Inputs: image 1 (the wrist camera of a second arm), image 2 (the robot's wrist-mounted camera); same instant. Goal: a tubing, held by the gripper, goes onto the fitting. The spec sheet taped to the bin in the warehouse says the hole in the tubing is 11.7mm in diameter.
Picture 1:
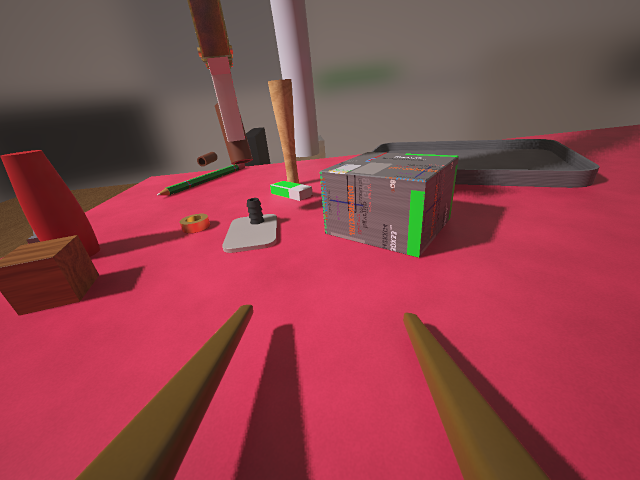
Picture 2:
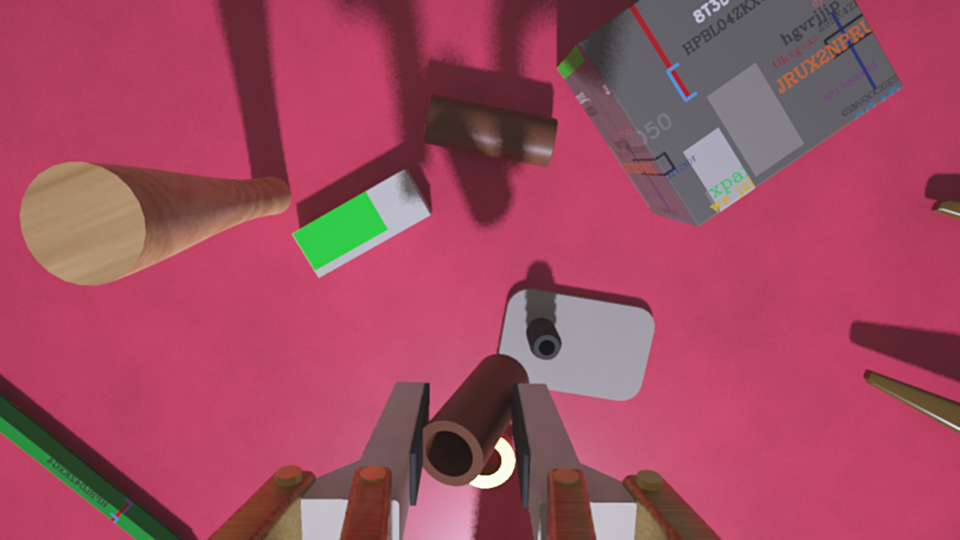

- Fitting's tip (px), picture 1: (252, 199)
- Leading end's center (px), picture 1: (242, 161)
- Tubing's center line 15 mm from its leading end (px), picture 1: (236, 142)
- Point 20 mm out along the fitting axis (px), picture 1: (247, 173)
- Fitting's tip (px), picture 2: (546, 347)
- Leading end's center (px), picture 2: (502, 379)
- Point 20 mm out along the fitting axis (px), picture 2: (554, 367)
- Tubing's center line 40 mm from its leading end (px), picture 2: (452, 448)
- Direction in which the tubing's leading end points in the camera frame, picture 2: [0.32, -0.23, 0.92]
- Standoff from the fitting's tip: 25.8 mm
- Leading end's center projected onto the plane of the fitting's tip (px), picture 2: (498, 352)
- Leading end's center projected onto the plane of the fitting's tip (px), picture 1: (249, 194)
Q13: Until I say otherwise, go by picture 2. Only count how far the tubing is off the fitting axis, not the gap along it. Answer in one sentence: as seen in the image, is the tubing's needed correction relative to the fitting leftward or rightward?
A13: Its needed correction is rightward.
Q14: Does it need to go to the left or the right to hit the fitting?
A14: right
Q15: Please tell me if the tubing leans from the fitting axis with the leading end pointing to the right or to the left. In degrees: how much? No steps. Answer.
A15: Right, 20°
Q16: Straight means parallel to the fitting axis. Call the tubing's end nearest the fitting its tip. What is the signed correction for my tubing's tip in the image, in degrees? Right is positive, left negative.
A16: -20°
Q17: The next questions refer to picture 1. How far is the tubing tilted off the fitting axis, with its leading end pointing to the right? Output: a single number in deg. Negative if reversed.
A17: +4
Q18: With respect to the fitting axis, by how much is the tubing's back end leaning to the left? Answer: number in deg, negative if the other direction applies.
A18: +4
